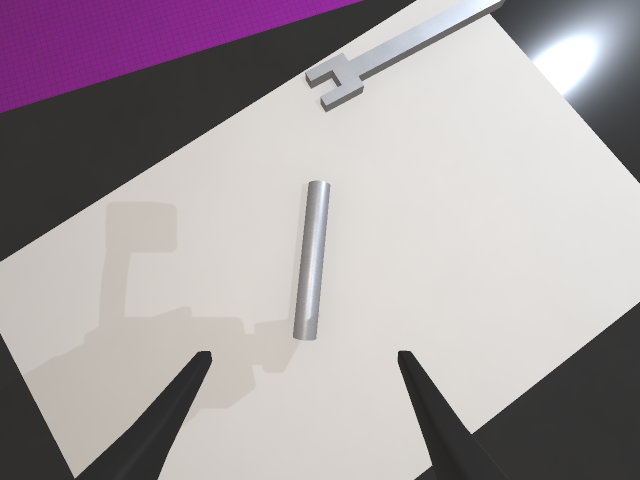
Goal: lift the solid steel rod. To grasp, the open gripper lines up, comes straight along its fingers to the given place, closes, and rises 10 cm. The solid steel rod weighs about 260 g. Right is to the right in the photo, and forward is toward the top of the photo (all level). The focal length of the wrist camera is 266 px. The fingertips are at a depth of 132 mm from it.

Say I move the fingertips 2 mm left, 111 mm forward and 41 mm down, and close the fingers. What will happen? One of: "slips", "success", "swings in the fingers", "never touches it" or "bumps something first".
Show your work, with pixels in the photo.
Open fingertips: (240, 173) and (371, 172)
Their height above the table: 47 mm
Way in: clear.
Between the pads: nothing. They close 63 mm to the side of it.
Answer: never touches it

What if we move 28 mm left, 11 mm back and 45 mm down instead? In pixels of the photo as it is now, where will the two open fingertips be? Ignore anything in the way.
(195, 353) and (336, 353)

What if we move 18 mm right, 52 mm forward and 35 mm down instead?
(265, 255) and (407, 255)

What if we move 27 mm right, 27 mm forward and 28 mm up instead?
(252, 307) and (480, 306)

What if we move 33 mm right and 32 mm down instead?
(286, 340) and (436, 340)
